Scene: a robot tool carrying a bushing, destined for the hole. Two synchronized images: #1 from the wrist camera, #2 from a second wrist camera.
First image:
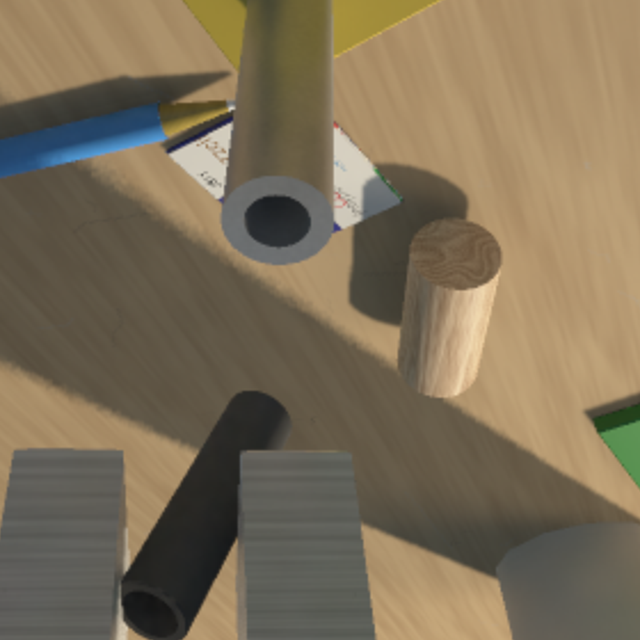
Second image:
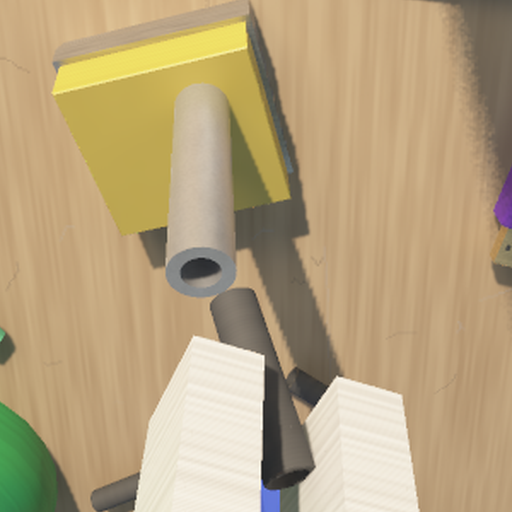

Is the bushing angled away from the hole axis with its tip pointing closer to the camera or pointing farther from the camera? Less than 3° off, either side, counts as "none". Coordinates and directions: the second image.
closer
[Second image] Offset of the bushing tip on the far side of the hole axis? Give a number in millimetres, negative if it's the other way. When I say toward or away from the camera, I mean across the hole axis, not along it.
-12
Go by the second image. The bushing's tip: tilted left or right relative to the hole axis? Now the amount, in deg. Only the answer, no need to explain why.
14.4° left
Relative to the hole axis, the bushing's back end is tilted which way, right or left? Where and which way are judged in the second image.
right
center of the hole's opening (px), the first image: (277, 221)
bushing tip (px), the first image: (259, 418)
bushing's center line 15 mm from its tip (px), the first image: (206, 512)
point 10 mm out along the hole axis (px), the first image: (273, 278)
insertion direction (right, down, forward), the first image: [0.10, -0.58, 0.81]
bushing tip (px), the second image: (232, 300)
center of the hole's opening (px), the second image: (201, 273)
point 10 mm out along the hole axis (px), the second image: (200, 314)
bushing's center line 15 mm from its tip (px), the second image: (261, 388)
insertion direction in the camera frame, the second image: [-0.07, -0.61, 0.79]
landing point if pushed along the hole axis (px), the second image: (229, 223)
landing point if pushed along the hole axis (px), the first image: (266, 305)
